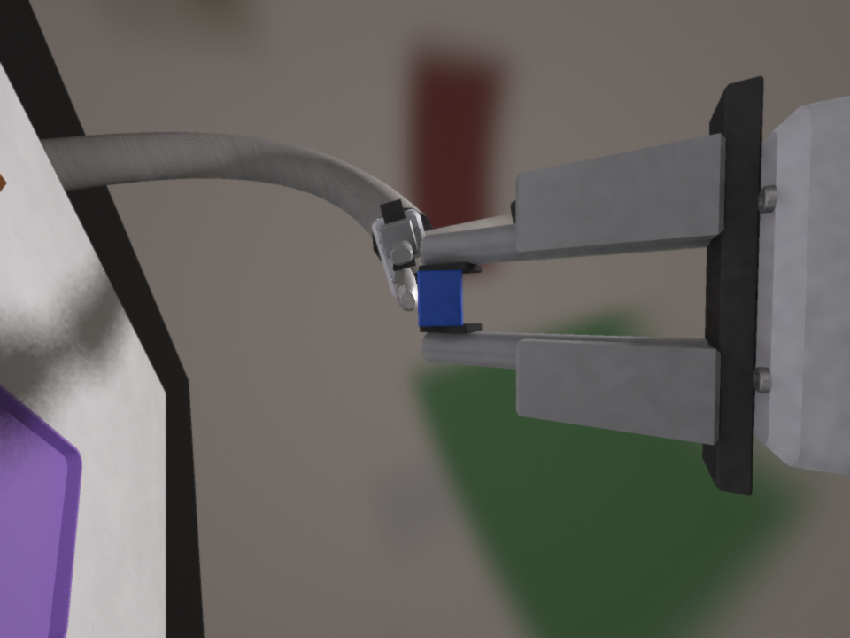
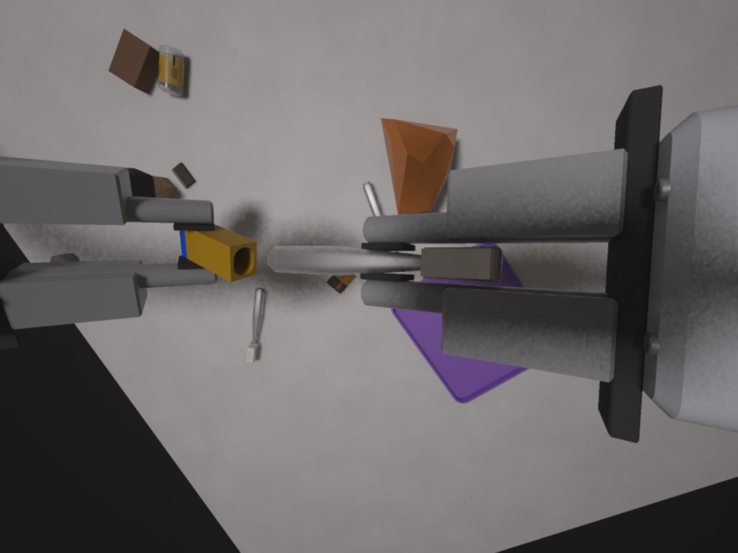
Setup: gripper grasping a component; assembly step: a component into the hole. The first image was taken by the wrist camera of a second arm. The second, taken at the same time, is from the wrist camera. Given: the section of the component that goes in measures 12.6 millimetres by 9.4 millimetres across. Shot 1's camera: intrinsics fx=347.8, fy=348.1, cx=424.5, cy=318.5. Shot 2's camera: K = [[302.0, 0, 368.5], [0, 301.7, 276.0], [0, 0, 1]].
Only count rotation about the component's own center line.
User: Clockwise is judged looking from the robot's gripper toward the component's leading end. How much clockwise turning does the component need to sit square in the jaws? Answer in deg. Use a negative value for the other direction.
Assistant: 0.0
